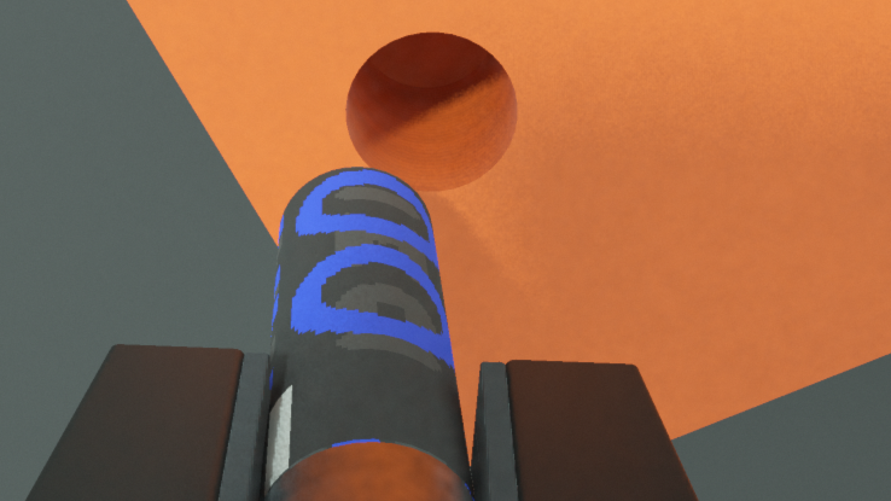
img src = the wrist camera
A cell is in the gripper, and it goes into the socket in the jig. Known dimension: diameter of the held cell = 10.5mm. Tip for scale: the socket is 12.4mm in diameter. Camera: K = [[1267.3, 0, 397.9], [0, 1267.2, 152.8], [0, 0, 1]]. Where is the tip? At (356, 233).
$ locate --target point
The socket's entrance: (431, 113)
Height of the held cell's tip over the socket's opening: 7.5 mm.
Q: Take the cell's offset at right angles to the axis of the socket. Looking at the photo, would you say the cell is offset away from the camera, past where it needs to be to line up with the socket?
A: Yes

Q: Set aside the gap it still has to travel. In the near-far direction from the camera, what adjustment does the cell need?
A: Move it nearer the camera.

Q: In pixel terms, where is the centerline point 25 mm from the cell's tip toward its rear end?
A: (365, 469)

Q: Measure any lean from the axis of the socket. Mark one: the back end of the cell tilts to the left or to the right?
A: right

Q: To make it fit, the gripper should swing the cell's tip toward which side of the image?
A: Right

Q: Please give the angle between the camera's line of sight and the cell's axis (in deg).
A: 29°

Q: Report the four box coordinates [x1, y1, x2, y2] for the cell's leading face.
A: [282, 167, 429, 295]

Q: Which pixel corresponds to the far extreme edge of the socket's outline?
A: (429, 191)

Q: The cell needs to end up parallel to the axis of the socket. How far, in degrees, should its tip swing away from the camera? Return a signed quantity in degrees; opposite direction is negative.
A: 1

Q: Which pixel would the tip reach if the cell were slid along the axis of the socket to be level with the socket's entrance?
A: (359, 186)

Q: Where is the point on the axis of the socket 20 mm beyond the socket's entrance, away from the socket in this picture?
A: (438, 244)

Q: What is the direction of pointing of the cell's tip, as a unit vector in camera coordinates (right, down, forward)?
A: [-0.05, -0.42, 0.91]
